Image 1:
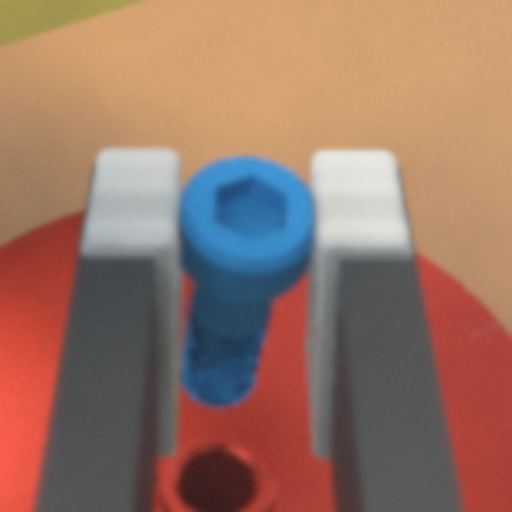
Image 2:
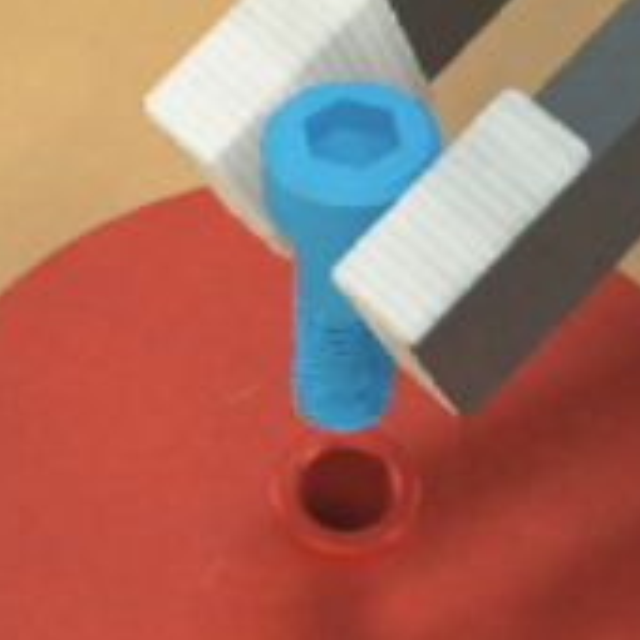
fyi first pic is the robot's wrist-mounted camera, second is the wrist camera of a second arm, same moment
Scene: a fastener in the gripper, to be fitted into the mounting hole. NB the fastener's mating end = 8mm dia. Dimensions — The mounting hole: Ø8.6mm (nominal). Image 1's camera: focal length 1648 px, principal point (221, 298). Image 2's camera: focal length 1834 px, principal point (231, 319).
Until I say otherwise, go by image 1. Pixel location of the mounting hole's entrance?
(217, 480)
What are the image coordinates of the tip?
(216, 375)
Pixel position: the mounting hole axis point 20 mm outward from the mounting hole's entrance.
(223, 374)
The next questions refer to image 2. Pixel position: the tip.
(341, 394)
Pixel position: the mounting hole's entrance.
(346, 485)
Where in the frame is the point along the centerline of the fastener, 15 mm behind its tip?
(346, 271)
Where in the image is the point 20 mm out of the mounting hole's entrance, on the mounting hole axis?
(349, 365)
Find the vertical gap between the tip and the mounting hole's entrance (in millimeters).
18
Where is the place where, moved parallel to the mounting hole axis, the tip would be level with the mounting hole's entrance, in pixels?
(339, 499)
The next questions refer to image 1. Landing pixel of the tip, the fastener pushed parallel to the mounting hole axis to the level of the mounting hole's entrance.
(211, 468)
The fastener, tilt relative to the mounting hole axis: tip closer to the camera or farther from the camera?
farther
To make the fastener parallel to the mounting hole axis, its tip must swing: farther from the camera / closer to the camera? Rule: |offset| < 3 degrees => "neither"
closer
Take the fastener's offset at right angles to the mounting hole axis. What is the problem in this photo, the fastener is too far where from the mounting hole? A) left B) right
A
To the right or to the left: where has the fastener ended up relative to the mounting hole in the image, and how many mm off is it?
To the left, 1 mm
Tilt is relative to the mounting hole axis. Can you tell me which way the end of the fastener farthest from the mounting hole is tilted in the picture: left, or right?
Right
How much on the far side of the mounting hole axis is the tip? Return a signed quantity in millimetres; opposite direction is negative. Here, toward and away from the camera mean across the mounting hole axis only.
1
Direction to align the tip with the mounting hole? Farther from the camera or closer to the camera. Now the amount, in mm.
1 mm closer
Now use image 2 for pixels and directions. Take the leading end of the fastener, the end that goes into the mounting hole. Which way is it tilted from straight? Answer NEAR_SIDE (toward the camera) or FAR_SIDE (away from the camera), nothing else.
NEAR_SIDE
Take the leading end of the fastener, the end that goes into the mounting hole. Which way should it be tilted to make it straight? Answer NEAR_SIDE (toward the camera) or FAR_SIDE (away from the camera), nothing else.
FAR_SIDE
